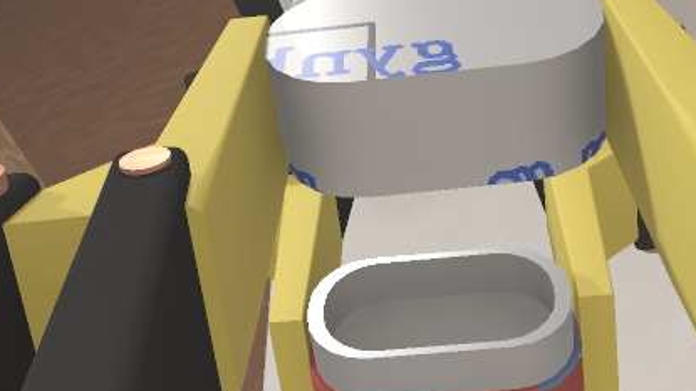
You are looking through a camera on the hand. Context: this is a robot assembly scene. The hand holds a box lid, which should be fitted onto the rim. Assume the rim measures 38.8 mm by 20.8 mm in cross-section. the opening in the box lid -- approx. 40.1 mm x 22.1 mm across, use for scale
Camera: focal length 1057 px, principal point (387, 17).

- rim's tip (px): (438, 299)
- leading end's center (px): (444, 134)
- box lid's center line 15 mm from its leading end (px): (433, 37)
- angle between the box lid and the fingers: 81°
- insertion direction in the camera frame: [0.12, 0.88, 0.46]
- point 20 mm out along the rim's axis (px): (423, 191)
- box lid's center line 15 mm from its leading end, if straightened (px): (433, 37)
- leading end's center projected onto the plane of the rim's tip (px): (463, 296)
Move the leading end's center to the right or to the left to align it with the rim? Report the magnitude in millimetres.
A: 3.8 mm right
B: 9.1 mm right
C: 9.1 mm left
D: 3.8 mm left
D
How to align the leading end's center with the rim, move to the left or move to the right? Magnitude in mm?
left, 3.8 mm
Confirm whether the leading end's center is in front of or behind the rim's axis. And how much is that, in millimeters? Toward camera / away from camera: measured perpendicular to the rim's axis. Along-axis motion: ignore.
0.0 mm
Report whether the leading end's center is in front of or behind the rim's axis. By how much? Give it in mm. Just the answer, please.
0.0 mm
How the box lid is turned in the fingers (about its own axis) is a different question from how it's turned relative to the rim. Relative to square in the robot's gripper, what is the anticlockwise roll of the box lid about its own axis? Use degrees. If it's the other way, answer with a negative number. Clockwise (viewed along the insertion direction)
-1
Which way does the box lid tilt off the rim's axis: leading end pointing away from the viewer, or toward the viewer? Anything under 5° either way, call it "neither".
neither
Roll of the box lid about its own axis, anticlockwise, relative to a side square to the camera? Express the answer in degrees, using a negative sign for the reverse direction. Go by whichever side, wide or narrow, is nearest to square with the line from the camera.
-1
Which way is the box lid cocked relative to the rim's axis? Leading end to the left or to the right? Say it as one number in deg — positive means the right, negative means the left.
0
